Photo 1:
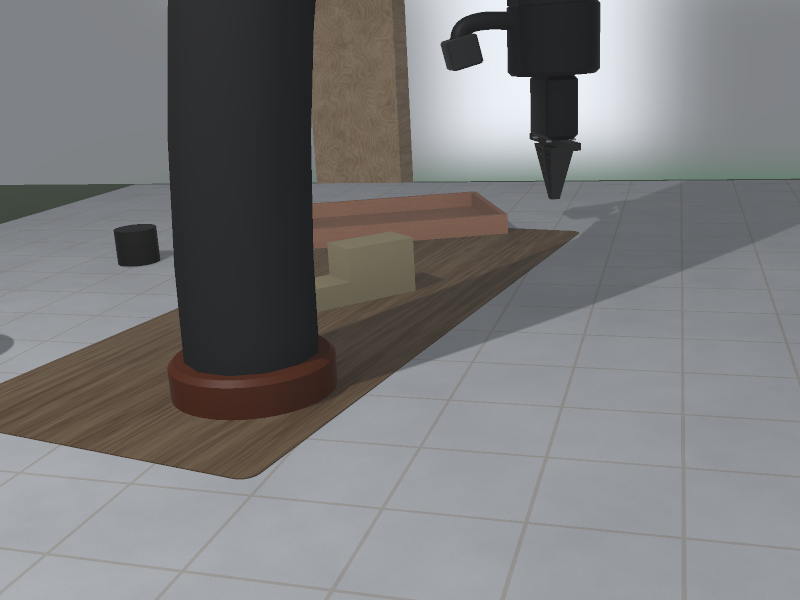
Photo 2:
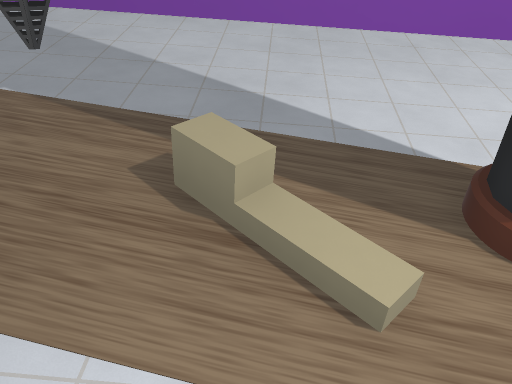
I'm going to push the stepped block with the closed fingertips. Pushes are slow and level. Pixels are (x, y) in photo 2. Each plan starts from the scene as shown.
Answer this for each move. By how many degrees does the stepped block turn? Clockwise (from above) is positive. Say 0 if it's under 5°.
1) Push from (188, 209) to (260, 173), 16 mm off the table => 29
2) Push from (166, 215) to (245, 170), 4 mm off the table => 38
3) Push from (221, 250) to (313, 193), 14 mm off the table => -39
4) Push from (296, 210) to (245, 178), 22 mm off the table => 0
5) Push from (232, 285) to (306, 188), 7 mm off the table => -48
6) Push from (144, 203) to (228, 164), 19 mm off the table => 22
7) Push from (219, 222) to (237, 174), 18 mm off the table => 18
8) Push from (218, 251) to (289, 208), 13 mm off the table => -23
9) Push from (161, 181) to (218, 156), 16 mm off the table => 26
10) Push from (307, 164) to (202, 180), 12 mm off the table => -27
